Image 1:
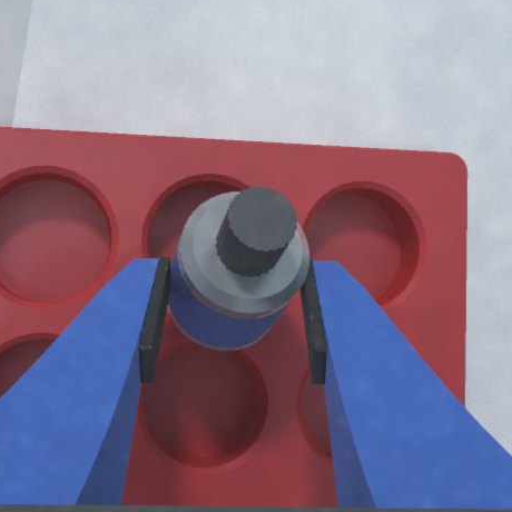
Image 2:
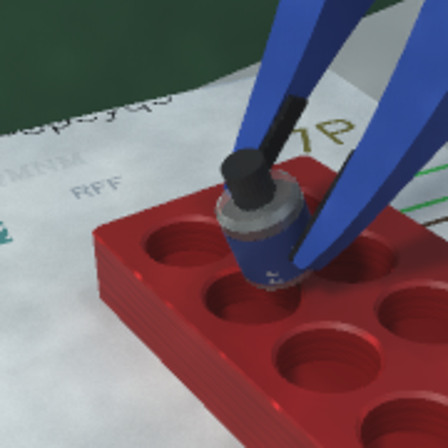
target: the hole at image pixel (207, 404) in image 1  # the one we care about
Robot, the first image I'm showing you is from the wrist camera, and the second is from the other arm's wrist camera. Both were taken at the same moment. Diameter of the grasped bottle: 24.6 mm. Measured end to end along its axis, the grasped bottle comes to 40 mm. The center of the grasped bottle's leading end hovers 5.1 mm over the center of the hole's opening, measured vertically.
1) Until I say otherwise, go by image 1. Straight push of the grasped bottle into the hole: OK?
No. Swing the grasped bottle's back end 20 degrees toward the bottom of the picture, pivoting on its leading end. Shift the grasped bottle 2.1 mm to the left and 23.2 mm toward the bottom of the picture. Then push it straight in.
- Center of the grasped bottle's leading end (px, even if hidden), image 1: (221, 298)
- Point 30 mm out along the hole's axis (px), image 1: (232, 425)
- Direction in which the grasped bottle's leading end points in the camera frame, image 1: [-0.21, 0.38, 0.90]
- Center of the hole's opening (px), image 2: (348, 254)
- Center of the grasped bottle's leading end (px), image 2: (283, 262)
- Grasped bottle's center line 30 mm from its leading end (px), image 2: (252, 189)
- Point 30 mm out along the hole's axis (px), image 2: (353, 167)
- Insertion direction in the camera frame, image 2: [0.06, 0.82, 0.57]
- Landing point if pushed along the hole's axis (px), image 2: (283, 277)
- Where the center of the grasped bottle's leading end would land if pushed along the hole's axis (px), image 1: (217, 298)
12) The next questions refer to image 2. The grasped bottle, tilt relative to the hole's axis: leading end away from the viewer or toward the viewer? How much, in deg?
Away, 12 degrees
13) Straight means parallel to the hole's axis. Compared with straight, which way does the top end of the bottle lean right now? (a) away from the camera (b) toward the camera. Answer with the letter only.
b
